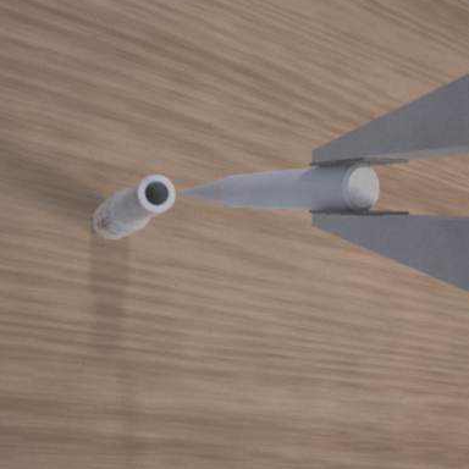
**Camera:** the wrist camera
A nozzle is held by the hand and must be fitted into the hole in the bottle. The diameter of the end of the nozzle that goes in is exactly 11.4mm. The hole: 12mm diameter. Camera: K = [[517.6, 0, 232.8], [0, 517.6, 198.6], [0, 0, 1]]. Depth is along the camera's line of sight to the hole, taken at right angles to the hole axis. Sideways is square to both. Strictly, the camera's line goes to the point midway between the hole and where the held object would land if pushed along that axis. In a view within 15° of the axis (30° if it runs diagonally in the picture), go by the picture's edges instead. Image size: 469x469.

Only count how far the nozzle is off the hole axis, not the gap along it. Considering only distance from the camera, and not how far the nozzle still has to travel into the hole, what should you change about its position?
Move it closer to the camera
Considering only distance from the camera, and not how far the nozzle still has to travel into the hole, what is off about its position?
It is too far from the camera
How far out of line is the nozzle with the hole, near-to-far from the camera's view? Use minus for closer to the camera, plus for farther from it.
+8 mm
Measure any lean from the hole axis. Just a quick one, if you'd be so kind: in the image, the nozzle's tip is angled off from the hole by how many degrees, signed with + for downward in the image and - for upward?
-9°
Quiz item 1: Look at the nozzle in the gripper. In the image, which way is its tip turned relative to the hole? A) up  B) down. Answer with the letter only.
A
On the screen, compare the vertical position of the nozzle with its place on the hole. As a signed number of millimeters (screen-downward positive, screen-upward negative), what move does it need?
-6 mm
